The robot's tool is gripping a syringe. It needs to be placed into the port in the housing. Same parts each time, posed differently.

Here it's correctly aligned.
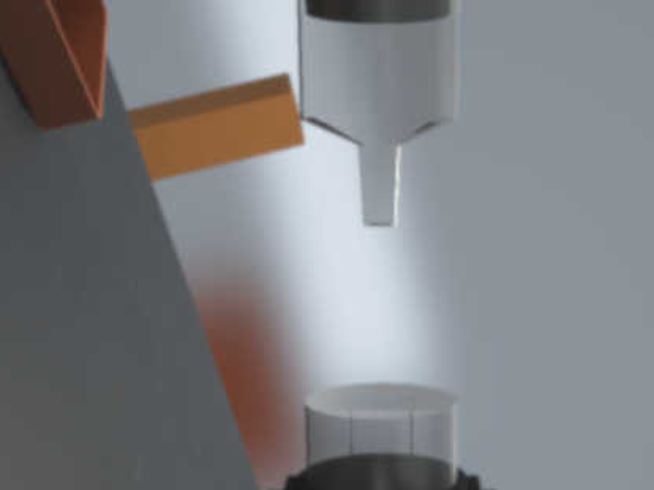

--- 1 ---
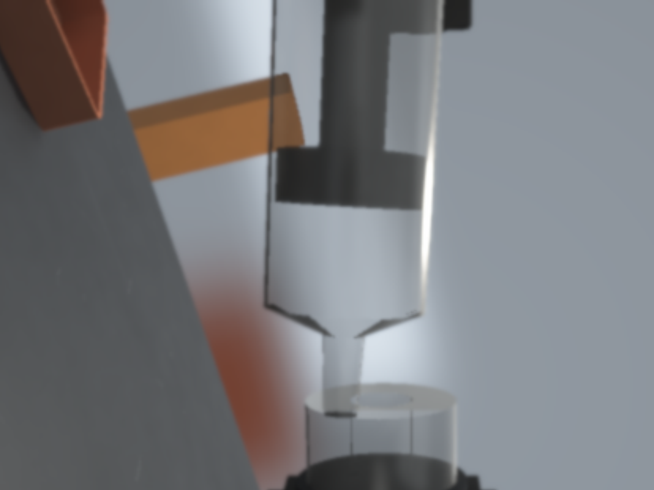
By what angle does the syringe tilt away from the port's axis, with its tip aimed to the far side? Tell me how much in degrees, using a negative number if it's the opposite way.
-3
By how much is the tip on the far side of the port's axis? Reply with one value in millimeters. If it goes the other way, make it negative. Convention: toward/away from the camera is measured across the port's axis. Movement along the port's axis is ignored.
-8.6
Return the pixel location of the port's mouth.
[381, 399]
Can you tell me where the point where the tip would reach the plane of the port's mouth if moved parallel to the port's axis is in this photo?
[340, 417]
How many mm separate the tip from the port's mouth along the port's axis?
0.3 mm

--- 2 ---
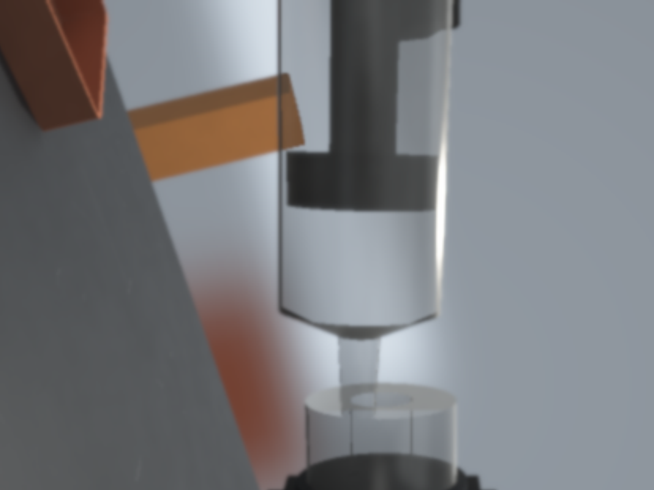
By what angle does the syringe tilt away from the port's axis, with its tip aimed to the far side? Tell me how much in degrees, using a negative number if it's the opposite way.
1
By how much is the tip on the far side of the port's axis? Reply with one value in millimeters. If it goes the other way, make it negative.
-8.2
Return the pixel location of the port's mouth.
[381, 399]
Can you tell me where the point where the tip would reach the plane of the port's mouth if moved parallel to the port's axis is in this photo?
[358, 416]
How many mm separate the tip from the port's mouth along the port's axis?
0.2 mm

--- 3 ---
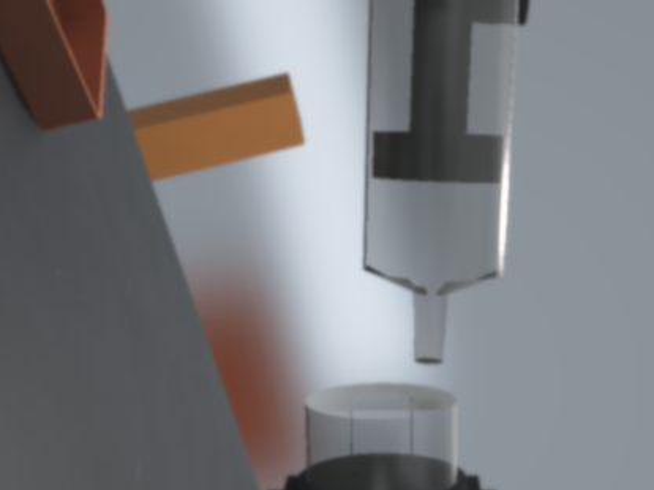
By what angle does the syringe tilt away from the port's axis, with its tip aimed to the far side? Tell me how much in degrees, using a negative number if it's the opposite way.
1
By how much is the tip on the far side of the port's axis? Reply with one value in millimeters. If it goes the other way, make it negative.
10.4
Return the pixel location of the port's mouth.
[381, 399]
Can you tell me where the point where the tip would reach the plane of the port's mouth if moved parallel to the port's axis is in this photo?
[428, 381]
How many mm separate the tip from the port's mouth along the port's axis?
3.0 mm

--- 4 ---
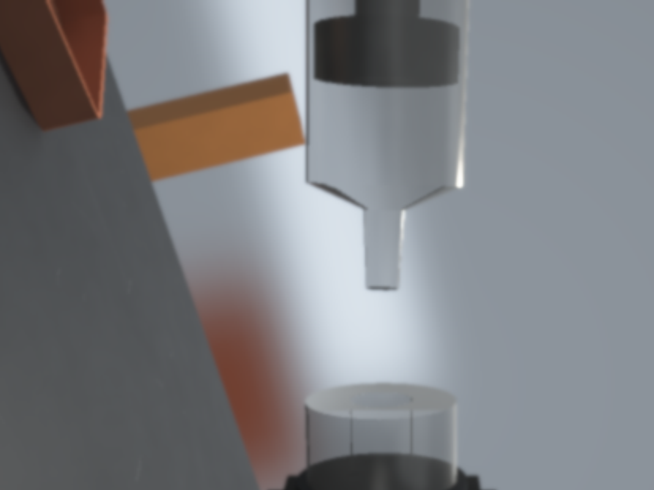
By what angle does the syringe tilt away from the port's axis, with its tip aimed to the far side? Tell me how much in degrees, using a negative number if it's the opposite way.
-1
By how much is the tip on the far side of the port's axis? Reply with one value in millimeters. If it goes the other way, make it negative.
-2.0
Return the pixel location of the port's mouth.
[381, 399]
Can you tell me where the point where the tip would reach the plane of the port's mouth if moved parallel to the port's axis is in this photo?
[383, 403]
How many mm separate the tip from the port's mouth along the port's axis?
14.7 mm

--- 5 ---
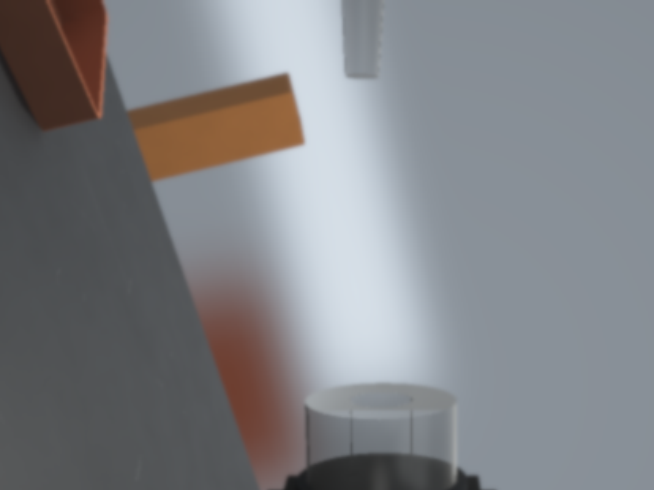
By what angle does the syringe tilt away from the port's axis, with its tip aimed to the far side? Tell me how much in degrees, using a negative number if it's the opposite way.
-4
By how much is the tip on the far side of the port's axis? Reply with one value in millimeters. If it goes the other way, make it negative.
-0.8
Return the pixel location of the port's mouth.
[381, 399]
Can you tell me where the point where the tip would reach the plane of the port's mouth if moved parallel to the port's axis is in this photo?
[365, 401]
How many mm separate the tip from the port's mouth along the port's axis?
39.9 mm

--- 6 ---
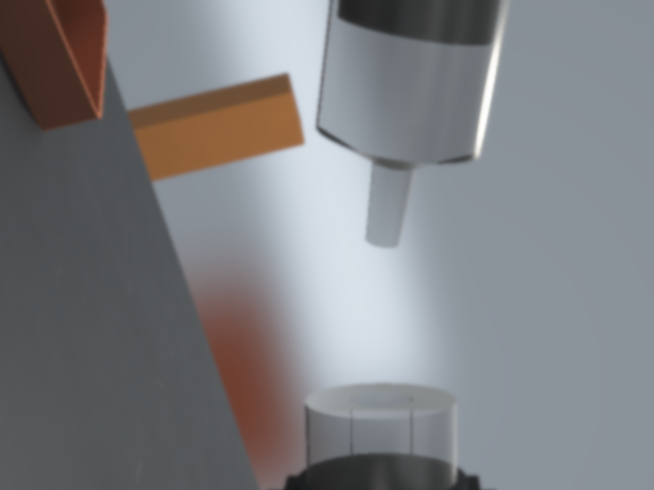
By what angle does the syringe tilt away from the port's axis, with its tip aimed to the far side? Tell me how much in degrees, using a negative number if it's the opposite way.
15
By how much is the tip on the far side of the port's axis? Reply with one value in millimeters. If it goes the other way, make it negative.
-4.0
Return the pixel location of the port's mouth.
[381, 399]
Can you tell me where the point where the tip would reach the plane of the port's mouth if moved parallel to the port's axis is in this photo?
[383, 407]
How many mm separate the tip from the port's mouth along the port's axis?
20.6 mm

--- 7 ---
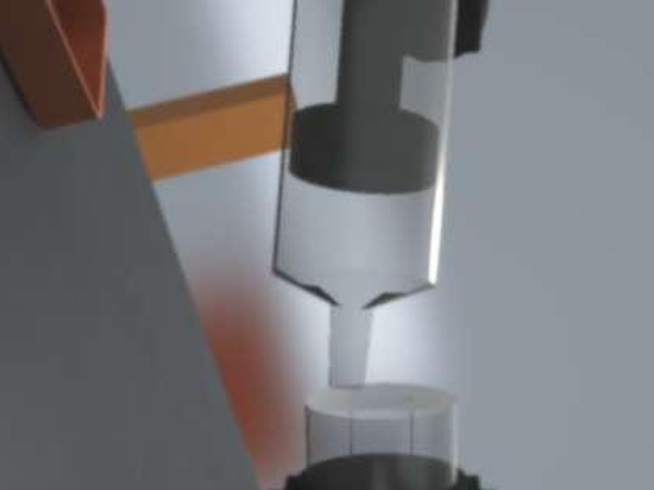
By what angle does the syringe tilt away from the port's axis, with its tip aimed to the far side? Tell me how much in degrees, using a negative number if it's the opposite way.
-14
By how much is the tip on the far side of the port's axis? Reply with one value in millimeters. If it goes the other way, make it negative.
-12.2
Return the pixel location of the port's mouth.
[381, 399]
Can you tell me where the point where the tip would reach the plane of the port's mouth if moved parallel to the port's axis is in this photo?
[346, 425]
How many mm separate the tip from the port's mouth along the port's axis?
4.4 mm
